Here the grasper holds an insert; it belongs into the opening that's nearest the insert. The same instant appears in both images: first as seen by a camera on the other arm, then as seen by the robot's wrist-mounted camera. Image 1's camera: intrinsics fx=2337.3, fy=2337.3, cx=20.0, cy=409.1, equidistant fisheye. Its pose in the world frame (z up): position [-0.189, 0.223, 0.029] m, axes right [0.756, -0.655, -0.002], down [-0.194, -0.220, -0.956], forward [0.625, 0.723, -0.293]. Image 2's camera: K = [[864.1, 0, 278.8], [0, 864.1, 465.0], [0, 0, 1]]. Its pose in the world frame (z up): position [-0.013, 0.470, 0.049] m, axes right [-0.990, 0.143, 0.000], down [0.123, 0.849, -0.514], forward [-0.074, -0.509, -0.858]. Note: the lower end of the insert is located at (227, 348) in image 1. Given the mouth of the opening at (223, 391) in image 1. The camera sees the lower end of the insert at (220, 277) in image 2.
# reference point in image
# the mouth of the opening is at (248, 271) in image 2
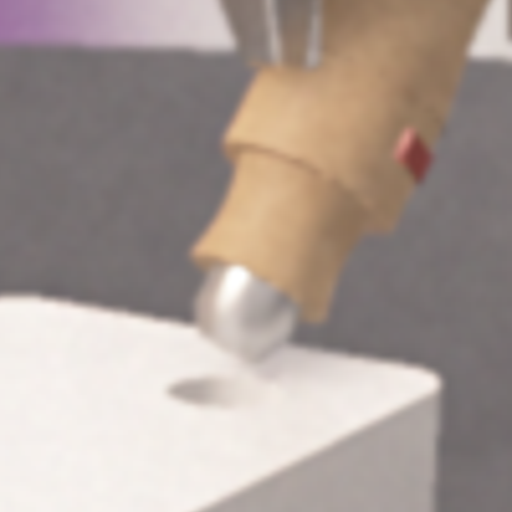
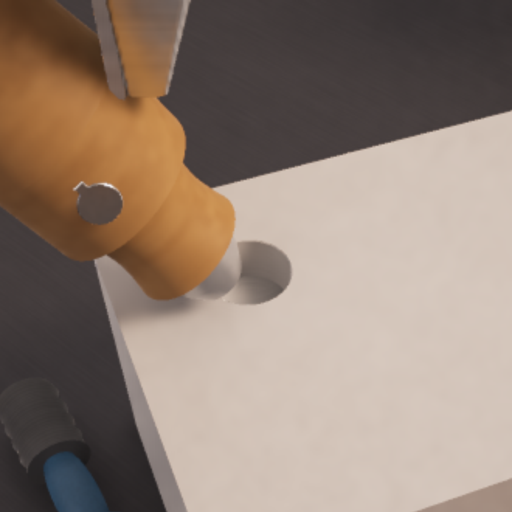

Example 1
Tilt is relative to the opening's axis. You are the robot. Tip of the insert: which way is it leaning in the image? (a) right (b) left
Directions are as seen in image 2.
a
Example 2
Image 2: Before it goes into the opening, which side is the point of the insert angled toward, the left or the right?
It's angled toward the right.
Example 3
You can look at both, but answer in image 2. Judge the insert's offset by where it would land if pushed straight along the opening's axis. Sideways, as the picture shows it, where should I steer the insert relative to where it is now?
Further right
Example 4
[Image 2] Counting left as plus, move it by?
-3.8 mm
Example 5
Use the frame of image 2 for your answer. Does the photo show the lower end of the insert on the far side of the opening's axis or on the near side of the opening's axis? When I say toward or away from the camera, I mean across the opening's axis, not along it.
near side
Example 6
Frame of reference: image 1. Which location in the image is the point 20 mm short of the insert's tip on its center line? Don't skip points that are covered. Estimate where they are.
(310, 183)
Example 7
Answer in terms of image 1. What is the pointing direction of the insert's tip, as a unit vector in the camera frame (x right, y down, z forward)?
[-0.45, 0.89, -0.08]
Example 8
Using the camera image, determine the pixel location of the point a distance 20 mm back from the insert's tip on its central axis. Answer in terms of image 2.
(115, 183)
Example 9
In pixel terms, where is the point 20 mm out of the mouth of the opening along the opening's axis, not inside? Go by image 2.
(242, 152)
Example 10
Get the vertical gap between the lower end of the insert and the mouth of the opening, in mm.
3.1
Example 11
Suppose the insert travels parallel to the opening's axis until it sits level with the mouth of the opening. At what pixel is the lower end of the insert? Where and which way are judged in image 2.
(221, 293)
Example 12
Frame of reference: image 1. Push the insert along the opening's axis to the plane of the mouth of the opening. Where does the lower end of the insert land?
(227, 376)
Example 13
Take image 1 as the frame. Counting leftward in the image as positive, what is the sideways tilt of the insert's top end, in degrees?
-25°
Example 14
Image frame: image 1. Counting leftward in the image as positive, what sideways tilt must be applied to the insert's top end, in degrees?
25°
